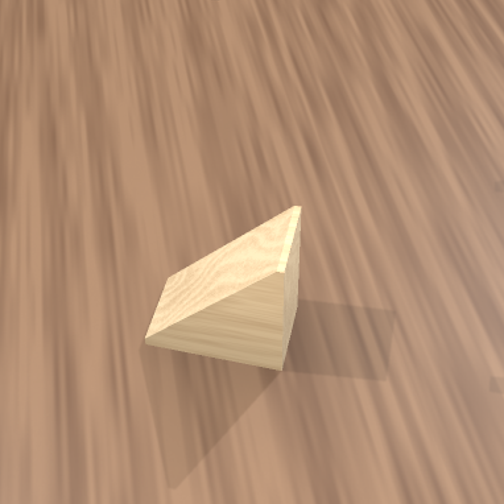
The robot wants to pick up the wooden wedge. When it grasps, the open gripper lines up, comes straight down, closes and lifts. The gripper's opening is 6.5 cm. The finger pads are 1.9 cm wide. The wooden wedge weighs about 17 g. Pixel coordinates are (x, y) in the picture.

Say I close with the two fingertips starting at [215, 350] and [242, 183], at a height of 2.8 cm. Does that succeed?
Yes
